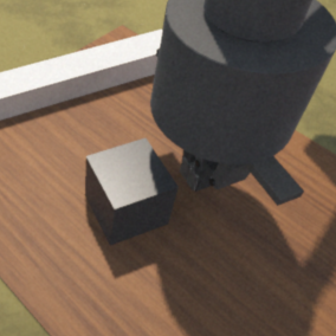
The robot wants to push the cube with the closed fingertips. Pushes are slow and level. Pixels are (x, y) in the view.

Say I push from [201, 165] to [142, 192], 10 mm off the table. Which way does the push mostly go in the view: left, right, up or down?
left

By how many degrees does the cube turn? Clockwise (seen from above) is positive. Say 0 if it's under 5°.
0
